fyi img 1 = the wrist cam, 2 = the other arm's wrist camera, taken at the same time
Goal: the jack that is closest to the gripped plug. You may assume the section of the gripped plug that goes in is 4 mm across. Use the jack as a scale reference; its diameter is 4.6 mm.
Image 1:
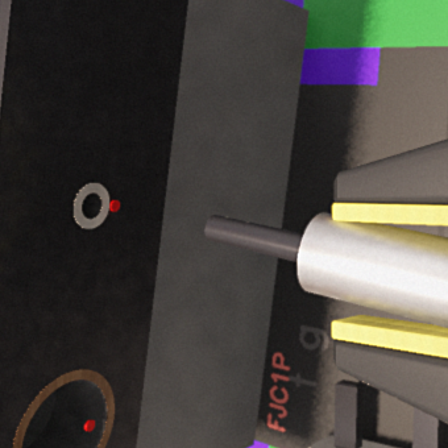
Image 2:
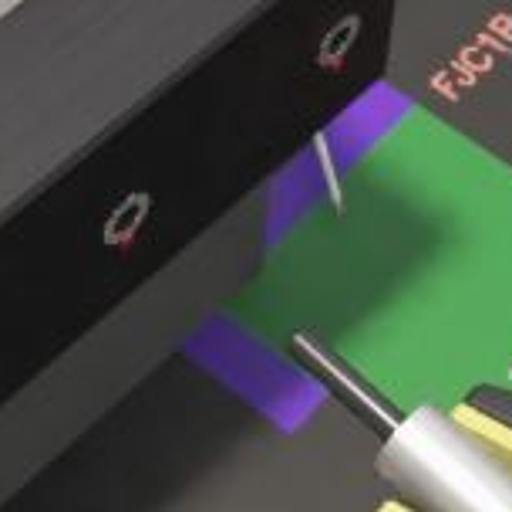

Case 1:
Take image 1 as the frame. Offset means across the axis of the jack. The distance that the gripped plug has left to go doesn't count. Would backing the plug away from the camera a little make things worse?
No

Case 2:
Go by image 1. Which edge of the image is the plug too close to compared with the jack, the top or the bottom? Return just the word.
top

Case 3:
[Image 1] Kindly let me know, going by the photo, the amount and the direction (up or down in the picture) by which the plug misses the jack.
Up, 0.8 mm

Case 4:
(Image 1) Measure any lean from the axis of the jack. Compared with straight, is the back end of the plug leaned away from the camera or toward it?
Away from the camera

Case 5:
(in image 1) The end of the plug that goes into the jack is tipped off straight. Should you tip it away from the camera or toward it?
away
